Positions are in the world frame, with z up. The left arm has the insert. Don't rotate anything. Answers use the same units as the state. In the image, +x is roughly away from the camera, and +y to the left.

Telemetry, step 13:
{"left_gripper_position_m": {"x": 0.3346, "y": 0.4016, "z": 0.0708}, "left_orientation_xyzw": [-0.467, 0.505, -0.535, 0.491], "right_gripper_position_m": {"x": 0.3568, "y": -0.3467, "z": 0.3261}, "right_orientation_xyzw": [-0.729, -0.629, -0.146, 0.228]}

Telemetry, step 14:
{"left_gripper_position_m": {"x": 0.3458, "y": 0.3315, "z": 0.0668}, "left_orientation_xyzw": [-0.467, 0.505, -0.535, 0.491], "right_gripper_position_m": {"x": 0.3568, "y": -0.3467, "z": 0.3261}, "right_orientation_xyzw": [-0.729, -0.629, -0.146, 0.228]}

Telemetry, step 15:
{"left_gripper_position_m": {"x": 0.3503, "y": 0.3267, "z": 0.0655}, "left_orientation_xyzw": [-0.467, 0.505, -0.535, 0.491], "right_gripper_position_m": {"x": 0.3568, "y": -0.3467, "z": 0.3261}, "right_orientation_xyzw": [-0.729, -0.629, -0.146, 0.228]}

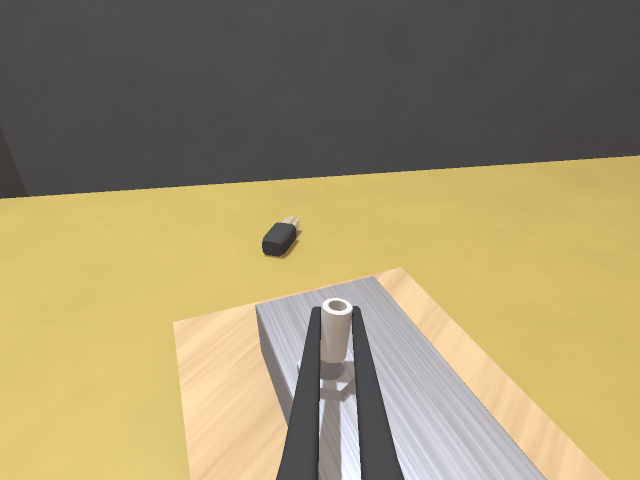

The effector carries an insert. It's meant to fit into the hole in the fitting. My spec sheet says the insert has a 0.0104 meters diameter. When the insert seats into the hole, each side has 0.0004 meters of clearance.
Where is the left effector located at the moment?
{"x": 0.3503, "y": 0.3267, "z": 0.0655}
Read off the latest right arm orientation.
[-0.729, -0.629, -0.146, 0.228]
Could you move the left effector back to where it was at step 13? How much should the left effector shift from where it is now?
{"x": -0.0157, "y": 0.0749, "z": 0.0053}
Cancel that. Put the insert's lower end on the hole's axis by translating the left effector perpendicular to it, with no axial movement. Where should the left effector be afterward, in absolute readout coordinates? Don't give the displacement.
{"x": 0.3516, "y": 0.3279, "z": 0.0655}
